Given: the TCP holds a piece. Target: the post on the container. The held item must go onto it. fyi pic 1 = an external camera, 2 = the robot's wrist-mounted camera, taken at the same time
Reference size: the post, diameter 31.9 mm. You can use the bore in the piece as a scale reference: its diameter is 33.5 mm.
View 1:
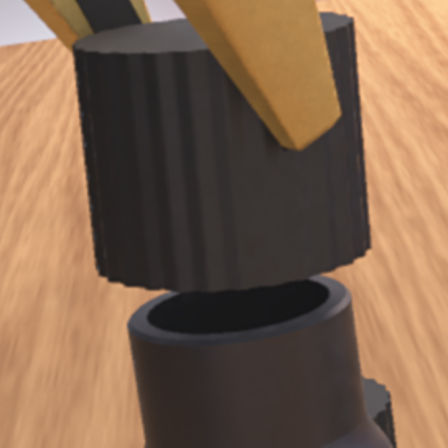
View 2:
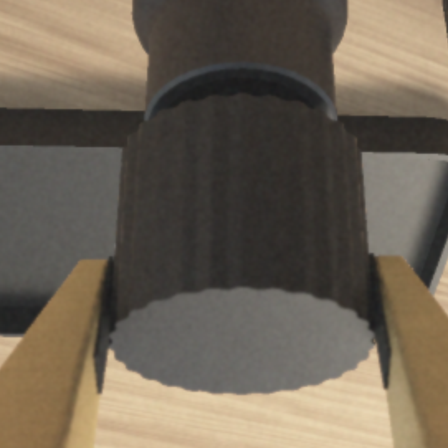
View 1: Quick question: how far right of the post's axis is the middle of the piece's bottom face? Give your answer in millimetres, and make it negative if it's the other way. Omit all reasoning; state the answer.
0.3
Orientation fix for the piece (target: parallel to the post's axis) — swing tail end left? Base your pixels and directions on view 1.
Yes
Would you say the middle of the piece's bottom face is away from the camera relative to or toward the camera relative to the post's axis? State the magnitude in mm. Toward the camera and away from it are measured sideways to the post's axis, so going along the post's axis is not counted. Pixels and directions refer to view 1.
Away, 0.3 mm
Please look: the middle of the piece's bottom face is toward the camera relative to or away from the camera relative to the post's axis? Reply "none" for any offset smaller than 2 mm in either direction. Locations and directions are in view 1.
none
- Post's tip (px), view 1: (238, 304)
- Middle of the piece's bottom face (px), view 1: (233, 254)
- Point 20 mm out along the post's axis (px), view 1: (218, 166)
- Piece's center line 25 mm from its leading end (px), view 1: (217, 78)
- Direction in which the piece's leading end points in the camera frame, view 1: [0.09, 0.98, 0.20]
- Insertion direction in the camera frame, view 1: [0.14, 0.97, 0.22]
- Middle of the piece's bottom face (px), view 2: (241, 166)
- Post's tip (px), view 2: (241, 129)
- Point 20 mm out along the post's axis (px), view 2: (242, 232)
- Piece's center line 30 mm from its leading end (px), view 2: (242, 337)
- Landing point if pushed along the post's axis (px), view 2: (241, 131)
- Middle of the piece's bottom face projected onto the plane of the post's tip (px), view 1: (240, 303)
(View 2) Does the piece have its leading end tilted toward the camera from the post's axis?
Yes
